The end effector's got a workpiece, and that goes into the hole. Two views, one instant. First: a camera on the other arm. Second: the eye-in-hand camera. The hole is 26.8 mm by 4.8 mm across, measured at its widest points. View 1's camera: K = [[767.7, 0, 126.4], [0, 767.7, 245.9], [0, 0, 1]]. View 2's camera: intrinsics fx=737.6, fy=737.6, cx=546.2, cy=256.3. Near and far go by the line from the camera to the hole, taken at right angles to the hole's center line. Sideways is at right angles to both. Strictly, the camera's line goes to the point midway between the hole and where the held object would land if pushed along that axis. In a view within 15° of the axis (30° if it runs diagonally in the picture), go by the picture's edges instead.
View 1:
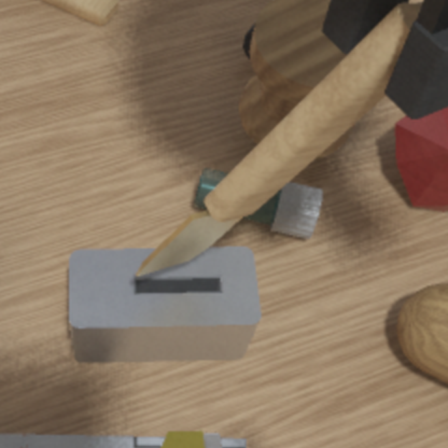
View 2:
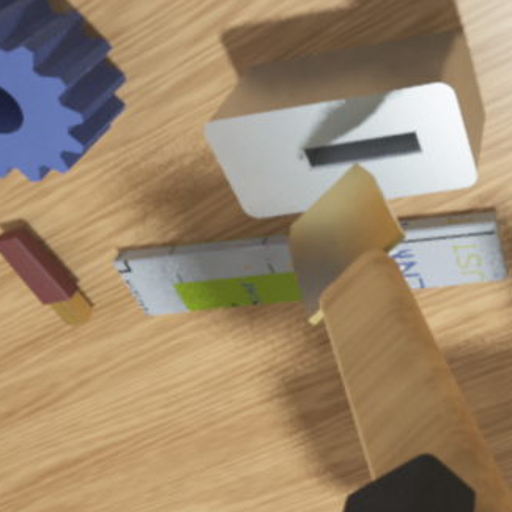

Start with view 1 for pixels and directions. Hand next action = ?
Tilt the workpiece's tail end 23.8° left and 5.8° to the near side, pivoting on its leading end. Roll it 26.2° clockwise, as seen from its tail end. Shift the workpiece 5.4 mm right and 2.4 mm to the far side. Then slide it straight in.
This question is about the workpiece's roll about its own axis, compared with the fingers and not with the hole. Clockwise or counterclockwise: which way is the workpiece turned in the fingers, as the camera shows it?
counterclockwise
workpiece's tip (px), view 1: (162, 267)
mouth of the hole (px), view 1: (178, 285)
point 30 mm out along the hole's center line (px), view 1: (186, 237)
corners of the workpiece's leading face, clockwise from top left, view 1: (135, 274), (187, 258), (188, 260), (136, 276)
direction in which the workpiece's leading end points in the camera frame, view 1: [-0.43, 0.46, 0.78]
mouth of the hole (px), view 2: (361, 151)
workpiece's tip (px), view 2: (324, 195)
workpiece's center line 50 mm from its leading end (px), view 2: (375, 325)
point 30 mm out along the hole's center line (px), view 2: (331, 227)
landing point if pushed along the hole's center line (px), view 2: (339, 159)
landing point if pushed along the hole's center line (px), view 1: (160, 289)
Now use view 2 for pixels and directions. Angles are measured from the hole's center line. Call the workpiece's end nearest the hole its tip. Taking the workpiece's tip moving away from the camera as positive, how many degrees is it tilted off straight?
16.3°
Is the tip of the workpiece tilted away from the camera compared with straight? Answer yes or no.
yes
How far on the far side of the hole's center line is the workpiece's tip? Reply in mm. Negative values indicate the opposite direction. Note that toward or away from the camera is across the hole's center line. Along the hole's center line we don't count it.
4.6
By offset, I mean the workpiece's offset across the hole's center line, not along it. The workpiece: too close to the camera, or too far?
Too far
